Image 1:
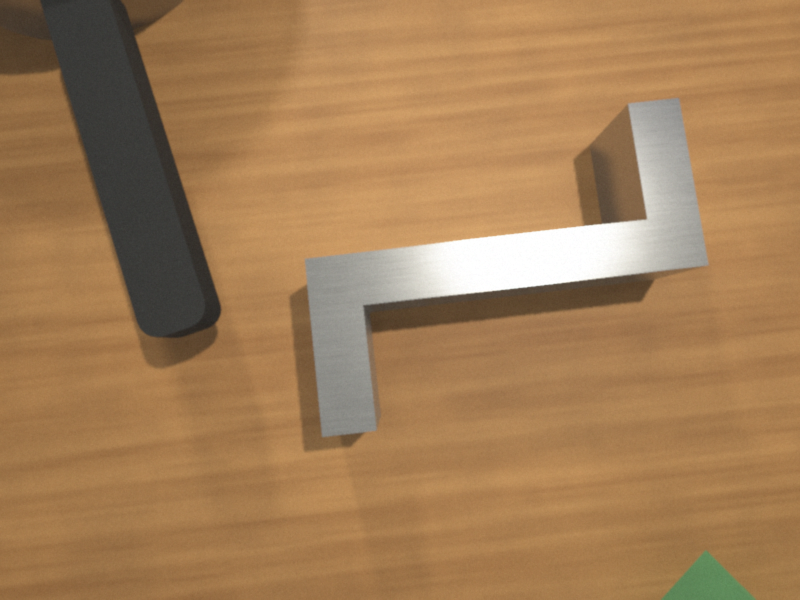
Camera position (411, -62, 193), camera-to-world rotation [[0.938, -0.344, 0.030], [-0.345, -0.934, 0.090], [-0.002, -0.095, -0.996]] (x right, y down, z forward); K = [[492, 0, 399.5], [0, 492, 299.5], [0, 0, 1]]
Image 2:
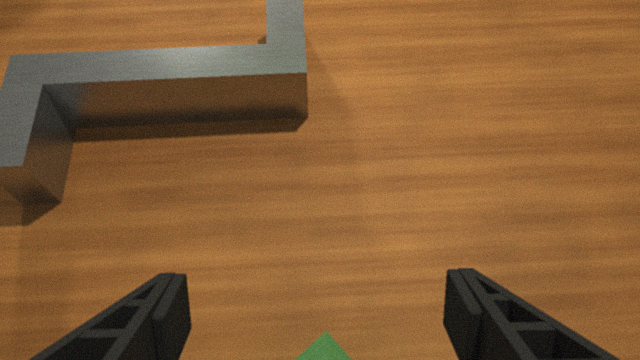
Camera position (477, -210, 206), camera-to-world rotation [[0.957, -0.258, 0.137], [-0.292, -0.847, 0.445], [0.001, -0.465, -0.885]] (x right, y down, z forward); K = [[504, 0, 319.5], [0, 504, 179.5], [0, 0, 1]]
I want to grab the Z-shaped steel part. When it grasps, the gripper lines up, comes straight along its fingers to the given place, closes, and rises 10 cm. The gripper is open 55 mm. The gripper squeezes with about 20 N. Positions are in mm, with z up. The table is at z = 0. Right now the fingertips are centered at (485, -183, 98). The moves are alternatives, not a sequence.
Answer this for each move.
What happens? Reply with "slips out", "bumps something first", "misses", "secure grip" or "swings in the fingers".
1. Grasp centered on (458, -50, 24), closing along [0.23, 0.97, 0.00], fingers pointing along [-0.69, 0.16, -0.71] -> secure grip
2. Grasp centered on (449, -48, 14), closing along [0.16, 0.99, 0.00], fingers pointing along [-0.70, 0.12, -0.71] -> secure grip
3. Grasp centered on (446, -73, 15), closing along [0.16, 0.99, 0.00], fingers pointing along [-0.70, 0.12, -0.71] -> bumps something first
